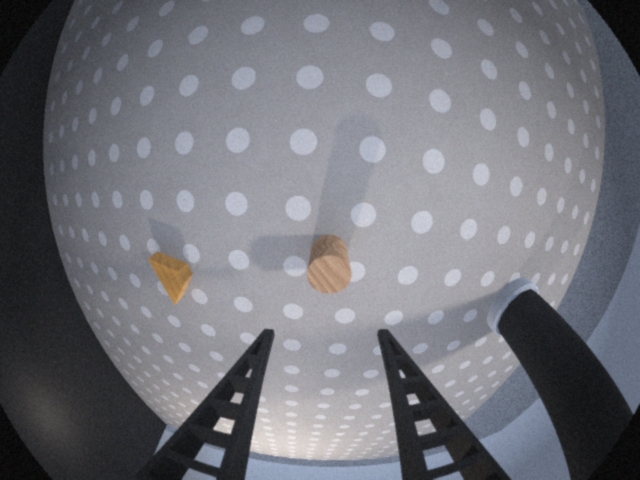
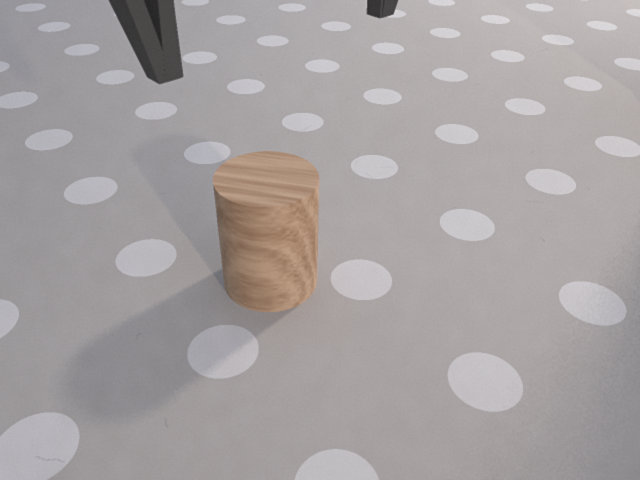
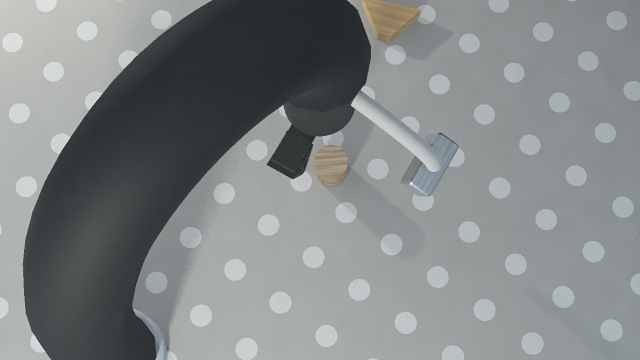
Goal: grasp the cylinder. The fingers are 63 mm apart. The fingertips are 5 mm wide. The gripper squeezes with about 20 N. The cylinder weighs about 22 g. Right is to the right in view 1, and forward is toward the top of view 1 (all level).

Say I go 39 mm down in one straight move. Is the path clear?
Yes
